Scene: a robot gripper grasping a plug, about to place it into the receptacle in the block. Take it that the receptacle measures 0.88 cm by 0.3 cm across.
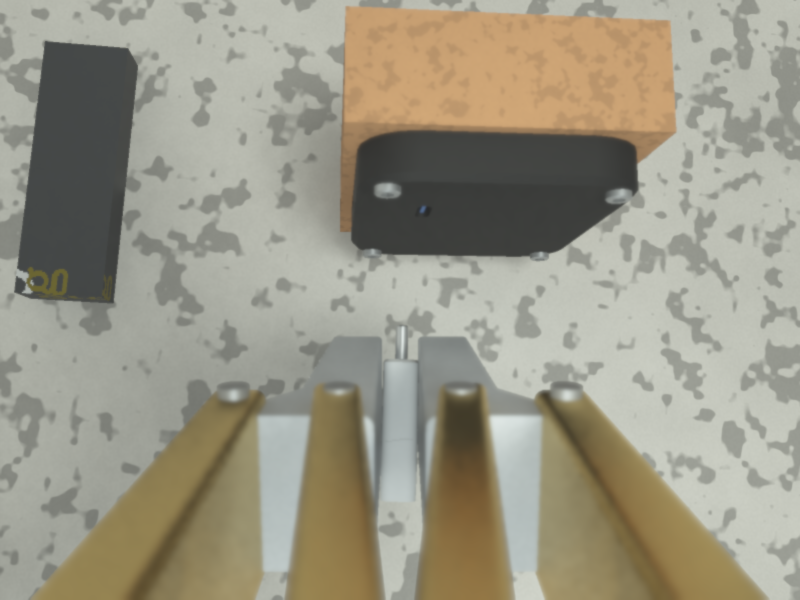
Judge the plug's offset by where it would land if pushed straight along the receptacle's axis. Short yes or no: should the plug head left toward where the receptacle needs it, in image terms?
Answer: No
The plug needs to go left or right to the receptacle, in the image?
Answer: Right
